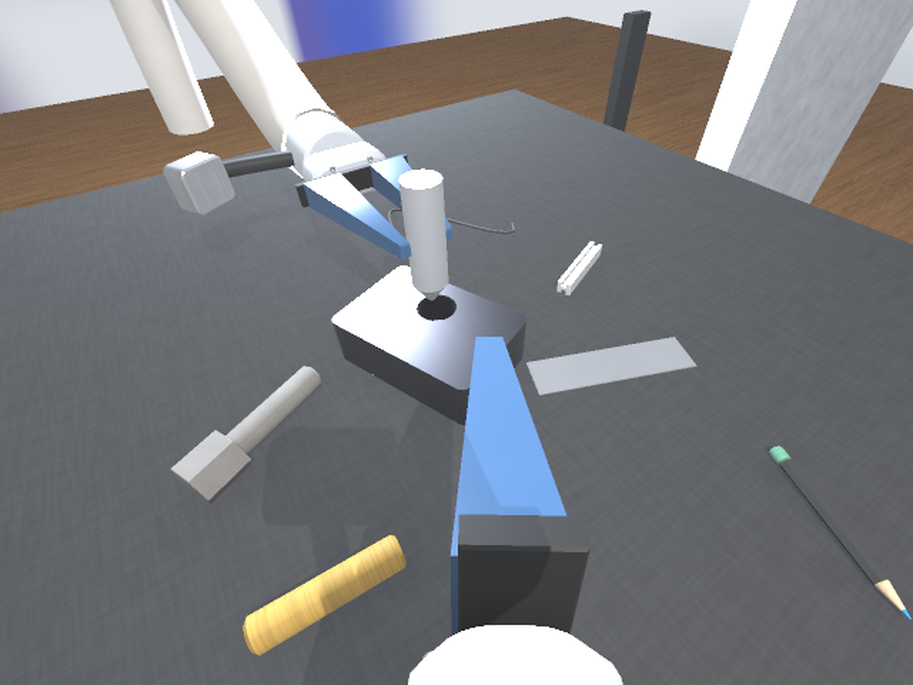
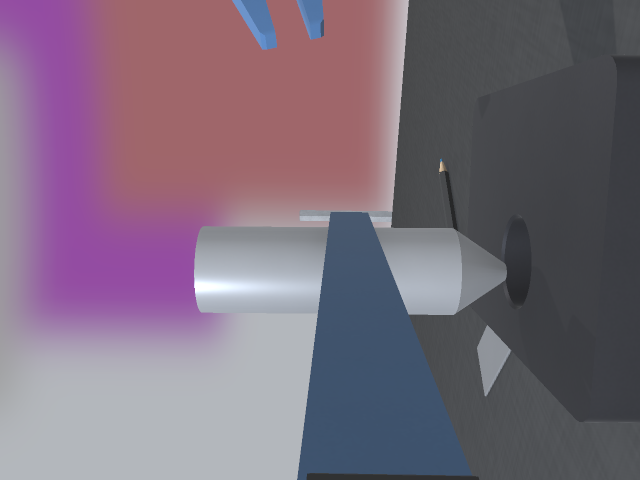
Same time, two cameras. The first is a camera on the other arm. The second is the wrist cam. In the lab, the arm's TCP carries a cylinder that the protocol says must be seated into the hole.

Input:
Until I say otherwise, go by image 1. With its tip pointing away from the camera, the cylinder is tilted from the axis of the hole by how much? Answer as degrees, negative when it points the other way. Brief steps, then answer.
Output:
If it were straight, the cylinder would be seen about 51° from end-on
It's seen about 51° from end-on
Its tail end leans 51 - 51 = 0°
=> 0
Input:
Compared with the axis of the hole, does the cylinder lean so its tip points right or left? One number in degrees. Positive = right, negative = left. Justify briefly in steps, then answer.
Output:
Tip at (431, 298)
50 mm back along its center line: (426, 242)
If it were straight, that would be at (426, 242)
The difference has a component of 0.4 px right
At about 1.43 px/mm, that's 0.4 / 1.43 = 0.3 mm
Its tail end leans asin(0.3 / 50) = 0° that way
=> 0
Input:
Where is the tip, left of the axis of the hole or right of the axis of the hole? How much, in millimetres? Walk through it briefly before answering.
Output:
Tip at (431, 298), hole at (436, 307)
Gap along the axis ≈ 5.2 mm
Pushed straight in, it lands at (432, 303)
Its miss has a component of 3.9 px left
Scale that way ≈ 1.28 px/mm
Offset = 3.9 / 1.28 = 3.0 mm
=> 3.0 mm left
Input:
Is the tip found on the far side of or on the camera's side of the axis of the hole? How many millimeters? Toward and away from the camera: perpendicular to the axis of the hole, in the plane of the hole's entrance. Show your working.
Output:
Image 1: tip at (431, 298), hole at (436, 307)
Image 2: tip at (504, 271), hole at (515, 261)
Let g be the gap along the axis, d the offset away from image 1's camera, and s the offset to the right in image 1
s ≈ -3.0 mm
In image 1 it looks 7.6 mm out along the axis: 0.76 g + 0.65 d = 7.6
In image 2 it looks 3.3 mm out along the axis: 0.95 g - 0.15 d + 0.26 s = 3.3
Solving: g = 5.2 mm, d = 5.6 mm
=> 5.6 mm to the far side
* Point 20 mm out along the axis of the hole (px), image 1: (434, 287)
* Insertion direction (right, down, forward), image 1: [0.02, 0.70, 0.72]
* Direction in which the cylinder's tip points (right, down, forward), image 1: [0.01, 0.70, 0.71]
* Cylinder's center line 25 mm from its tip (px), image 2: (425, 271)
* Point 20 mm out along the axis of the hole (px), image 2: (453, 260)
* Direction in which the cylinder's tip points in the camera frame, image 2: [1.00, 0.01, -0.01]
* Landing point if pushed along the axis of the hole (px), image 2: (520, 272)
